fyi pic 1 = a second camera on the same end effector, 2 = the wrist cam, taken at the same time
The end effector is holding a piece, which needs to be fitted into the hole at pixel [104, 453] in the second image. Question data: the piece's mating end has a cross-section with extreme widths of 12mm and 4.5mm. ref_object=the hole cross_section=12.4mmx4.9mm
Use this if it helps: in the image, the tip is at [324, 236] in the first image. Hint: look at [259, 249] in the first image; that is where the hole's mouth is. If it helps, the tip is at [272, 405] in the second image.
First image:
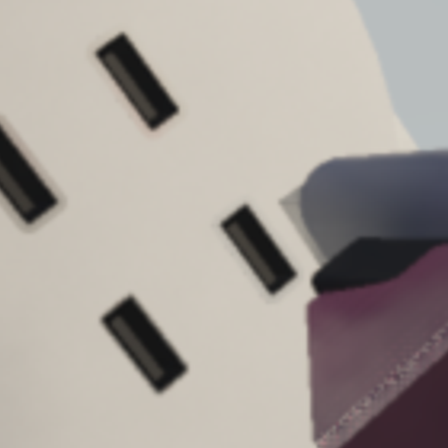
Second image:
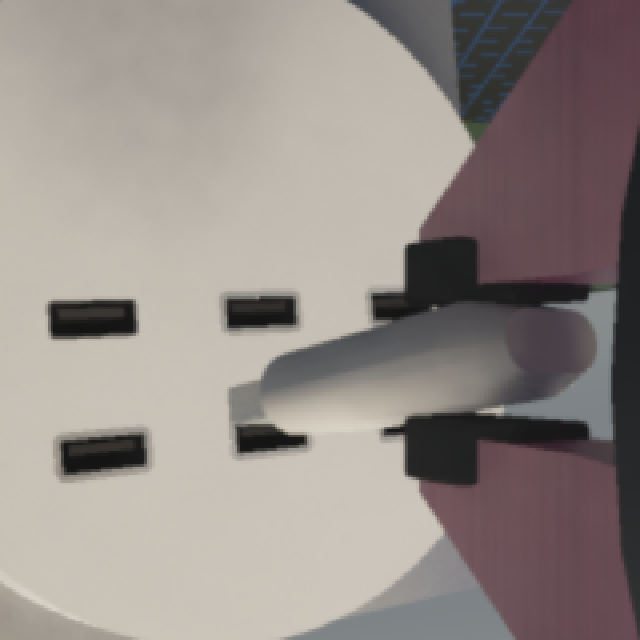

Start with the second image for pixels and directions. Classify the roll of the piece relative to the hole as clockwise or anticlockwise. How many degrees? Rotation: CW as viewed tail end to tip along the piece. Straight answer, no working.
clockwise, 3°
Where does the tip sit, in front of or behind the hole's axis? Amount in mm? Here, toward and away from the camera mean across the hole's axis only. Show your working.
The second image: tip at [272, 405], hole at [104, 453]
The first image: tip at [324, 236], hole at [259, 249]
Let g be the gap along the axis, d the offset away from the second image's camera, and s the offset downward in the second image
s ≈ -5.6 mm
In the second image it looks 19.2 mm out along the axis: 0.34 g + 0.94 d + 0.04 s = 19.2
In the first image it looks 6.7 mm out along the axis: 0.38 g - 0.57 d + 0.73 s = 6.7
Solving: g = 38.5 mm, d = 6.7 mm
Answer: behind, 6.7 mm
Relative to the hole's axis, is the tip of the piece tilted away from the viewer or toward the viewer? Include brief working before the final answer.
If it were straight, the piece would be seen about 28° from end-on
It's seen about 31° from end-on
Its tail end leans 31 - 28 = 3° away from the viewer, so its tip points toward the viewer
Answer: toward
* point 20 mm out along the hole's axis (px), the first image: [322, 254]
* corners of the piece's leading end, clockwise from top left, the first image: [276, 201], [310, 177], [370, 271], [337, 295]
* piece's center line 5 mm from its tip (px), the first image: [340, 238]
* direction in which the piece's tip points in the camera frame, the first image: [-0.41, -0.02, 0.91]
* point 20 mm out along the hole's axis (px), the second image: [158, 453]
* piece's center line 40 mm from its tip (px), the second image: [486, 356]
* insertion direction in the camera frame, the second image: [-0.60, 0.07, 0.80]
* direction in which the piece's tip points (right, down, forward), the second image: [-0.62, 0.15, 0.77]
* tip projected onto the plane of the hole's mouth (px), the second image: [148, 413]
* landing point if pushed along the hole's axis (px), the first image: [198, 231]
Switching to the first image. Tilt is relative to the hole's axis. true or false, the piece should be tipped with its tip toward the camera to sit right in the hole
true
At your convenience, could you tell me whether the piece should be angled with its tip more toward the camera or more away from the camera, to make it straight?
Toward
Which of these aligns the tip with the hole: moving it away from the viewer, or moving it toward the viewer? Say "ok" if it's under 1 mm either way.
away
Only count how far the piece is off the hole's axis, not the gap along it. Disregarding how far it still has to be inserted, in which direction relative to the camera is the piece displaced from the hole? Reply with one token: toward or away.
toward
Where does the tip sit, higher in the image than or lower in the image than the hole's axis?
higher
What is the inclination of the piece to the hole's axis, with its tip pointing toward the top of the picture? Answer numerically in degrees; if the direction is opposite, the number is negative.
+1
